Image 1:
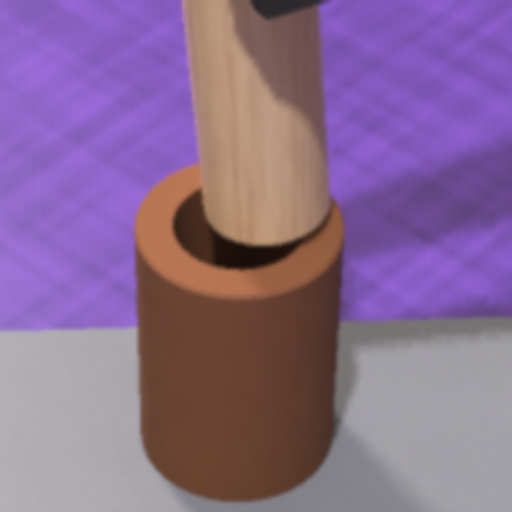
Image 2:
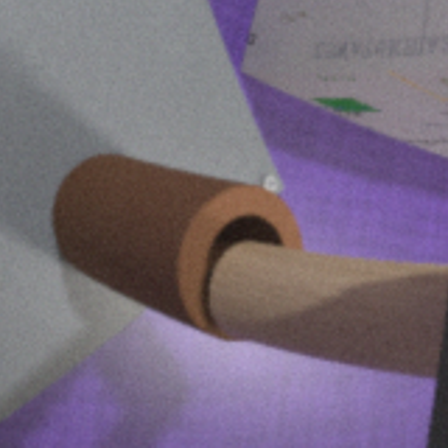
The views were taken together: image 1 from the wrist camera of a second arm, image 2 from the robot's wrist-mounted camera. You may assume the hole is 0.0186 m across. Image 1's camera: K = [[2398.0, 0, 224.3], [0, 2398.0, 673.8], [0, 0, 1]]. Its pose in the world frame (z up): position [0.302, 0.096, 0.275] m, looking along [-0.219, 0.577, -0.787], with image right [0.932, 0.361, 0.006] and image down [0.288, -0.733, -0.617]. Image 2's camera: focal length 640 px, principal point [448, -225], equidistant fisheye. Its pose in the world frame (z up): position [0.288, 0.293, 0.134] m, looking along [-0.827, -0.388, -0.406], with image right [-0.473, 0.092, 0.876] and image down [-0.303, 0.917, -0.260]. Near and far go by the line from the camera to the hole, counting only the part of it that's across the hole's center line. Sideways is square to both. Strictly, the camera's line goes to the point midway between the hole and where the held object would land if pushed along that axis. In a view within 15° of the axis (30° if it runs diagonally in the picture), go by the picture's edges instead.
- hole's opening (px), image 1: [239, 224]
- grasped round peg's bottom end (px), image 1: [267, 202]
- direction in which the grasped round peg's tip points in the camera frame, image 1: [0.08, 0.62, 0.78]
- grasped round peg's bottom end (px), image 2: [247, 290]
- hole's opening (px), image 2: [247, 265]
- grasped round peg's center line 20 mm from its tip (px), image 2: [352, 311]
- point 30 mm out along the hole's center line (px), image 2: [402, 299]
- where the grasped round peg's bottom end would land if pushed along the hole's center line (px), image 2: [238, 287]
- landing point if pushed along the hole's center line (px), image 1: [267, 213]
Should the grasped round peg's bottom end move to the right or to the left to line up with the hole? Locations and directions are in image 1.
left
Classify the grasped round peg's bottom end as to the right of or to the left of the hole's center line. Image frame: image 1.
right
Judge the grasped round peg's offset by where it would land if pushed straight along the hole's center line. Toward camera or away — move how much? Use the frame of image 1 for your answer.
2.4 mm toward the camera.
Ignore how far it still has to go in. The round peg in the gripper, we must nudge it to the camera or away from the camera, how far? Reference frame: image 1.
To the camera, 2.4 mm.
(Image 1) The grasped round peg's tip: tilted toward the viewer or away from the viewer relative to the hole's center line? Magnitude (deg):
0°
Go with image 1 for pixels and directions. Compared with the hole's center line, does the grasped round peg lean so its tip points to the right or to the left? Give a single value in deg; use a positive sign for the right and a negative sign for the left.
5
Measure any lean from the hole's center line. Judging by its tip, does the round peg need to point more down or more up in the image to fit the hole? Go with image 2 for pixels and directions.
up
